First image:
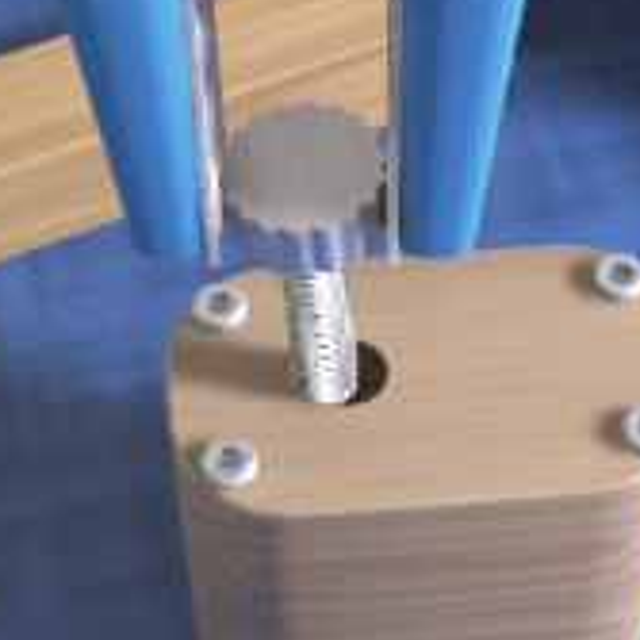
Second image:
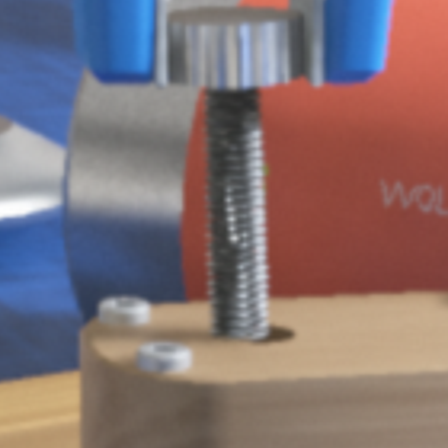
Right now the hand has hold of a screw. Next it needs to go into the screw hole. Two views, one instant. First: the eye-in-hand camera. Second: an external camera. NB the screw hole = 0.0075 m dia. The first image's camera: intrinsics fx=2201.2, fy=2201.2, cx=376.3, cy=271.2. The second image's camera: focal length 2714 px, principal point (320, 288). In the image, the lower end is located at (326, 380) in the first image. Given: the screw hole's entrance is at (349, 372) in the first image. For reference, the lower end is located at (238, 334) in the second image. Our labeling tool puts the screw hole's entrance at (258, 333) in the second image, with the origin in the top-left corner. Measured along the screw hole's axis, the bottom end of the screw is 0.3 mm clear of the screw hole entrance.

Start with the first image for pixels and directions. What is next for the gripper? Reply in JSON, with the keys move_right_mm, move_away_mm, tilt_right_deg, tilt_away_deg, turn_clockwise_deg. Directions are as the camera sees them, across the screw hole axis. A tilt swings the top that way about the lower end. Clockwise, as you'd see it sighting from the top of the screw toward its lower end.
{"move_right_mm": 2.2, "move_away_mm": 1.1, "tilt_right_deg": 3, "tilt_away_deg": -1, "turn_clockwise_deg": 0}
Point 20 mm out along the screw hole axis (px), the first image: (346, 246)
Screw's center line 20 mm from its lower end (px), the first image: (312, 252)
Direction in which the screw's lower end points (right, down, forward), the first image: [0.05, 0.60, 0.80]
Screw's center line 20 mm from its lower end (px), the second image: (233, 136)
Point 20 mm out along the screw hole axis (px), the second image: (262, 136)
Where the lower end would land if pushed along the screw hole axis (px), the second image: (238, 337)
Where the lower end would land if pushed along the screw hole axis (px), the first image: (326, 382)

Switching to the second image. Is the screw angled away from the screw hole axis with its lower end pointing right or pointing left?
Right

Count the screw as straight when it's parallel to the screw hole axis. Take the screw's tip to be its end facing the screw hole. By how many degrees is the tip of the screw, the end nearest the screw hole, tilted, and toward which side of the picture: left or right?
3° to the right
